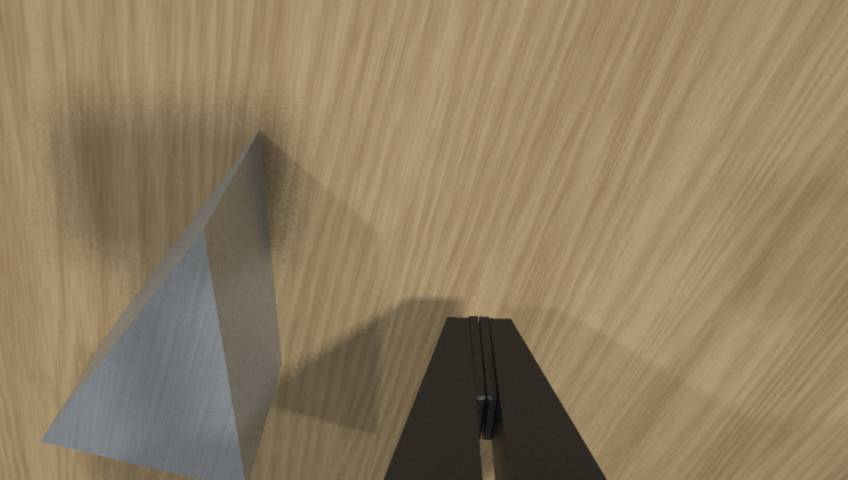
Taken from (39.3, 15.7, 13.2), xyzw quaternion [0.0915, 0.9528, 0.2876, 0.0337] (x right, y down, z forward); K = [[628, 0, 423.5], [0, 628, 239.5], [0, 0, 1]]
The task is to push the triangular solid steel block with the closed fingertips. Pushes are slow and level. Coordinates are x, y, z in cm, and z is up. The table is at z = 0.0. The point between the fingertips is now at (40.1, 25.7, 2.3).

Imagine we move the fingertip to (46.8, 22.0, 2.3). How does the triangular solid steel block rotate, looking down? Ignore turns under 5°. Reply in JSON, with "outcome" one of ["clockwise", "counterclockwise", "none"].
{"outcome": "counterclockwise"}

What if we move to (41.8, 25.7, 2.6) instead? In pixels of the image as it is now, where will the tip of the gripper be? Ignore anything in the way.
(407, 353)

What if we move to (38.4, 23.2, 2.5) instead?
(544, 244)

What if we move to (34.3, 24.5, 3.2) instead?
(757, 283)

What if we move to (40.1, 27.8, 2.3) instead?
(489, 400)
